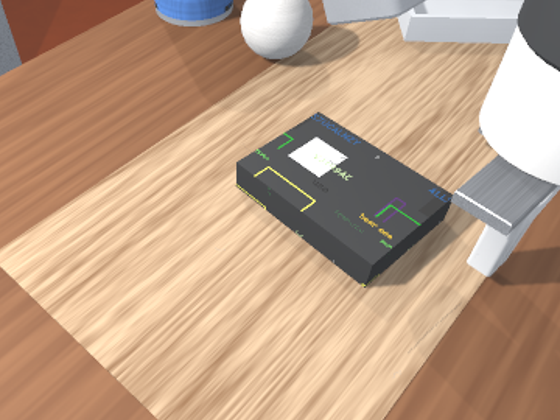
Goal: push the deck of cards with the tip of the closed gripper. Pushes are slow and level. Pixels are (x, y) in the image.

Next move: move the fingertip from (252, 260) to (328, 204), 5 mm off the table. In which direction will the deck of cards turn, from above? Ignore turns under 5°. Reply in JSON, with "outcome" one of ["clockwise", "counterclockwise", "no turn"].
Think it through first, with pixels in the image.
In the image, it goes mostly right.
The center of mass is at (339, 190). Projected to the push's height, it's at (337, 196).
The push's line passes through the center of mass.
Pushing right, through the center of mass, slides it with almost no turn.
Answer: {"outcome": "no turn"}
